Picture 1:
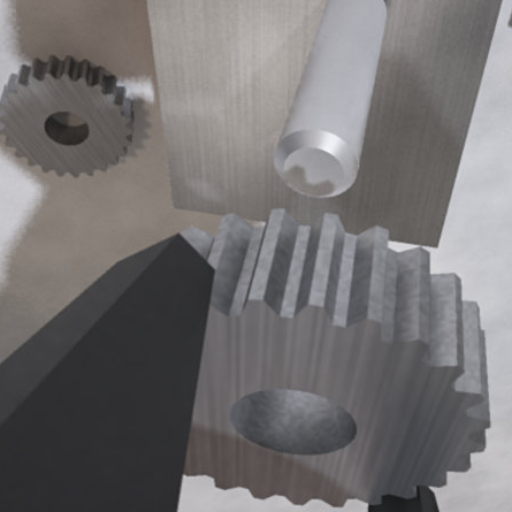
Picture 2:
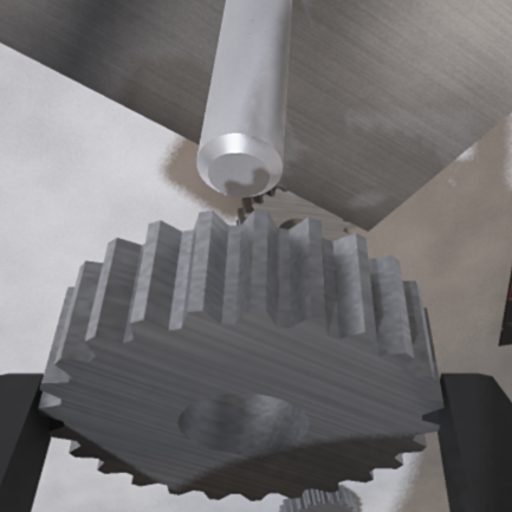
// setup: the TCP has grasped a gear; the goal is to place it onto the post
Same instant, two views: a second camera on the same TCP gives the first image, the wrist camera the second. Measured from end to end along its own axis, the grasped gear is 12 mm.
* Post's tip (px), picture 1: (313, 172)
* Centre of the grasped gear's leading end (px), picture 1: (308, 337)
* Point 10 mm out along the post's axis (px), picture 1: (303, 213)
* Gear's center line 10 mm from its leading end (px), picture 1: (296, 407)
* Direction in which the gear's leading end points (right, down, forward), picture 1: [0.09, -0.70, 0.71]
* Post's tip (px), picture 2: (238, 175)
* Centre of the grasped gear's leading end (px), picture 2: (247, 333)
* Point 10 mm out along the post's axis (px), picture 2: (233, 222)
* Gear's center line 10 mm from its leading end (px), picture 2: (244, 407)
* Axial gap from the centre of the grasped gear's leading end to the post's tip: 31.2 mm
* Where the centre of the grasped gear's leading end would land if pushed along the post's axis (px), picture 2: (262, 163)
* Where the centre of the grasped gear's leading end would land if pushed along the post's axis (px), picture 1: (340, 184)
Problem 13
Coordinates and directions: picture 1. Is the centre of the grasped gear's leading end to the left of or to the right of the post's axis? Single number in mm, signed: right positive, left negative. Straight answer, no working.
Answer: 4.6
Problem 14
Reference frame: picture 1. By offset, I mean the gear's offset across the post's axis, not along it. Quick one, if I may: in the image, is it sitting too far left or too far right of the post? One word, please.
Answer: right
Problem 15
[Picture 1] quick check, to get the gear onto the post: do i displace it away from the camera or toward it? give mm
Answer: toward the camera, 1.1 mm
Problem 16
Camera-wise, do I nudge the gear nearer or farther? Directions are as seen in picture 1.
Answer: nearer
